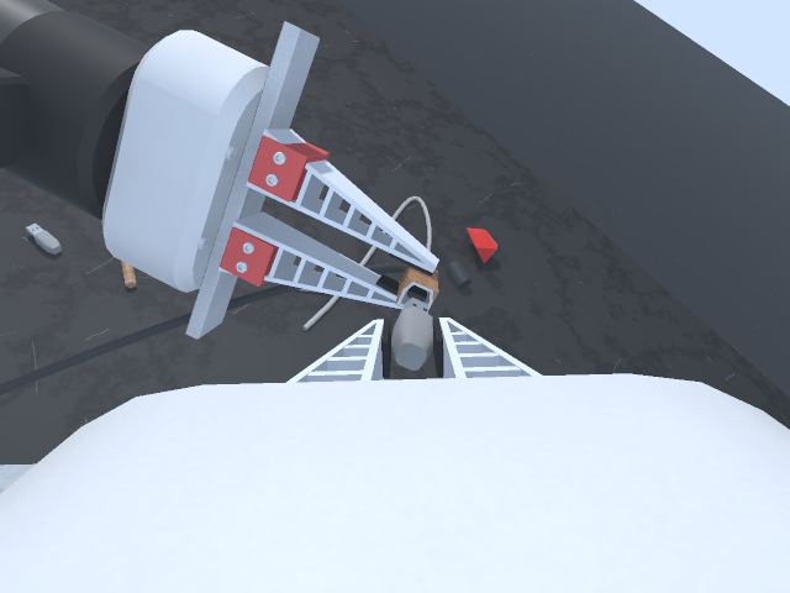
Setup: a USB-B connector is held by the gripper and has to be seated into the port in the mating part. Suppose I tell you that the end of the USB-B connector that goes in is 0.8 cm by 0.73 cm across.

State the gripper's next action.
It's lined up and straight, so guide it straight in.

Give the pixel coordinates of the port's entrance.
[416, 298]

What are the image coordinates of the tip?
[415, 310]

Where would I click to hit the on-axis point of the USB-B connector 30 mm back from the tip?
[411, 353]

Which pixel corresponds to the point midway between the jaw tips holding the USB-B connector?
[412, 335]

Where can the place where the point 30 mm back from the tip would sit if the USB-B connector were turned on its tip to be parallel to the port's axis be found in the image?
[412, 353]

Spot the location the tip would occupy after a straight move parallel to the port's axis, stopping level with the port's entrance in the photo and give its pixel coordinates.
[416, 298]
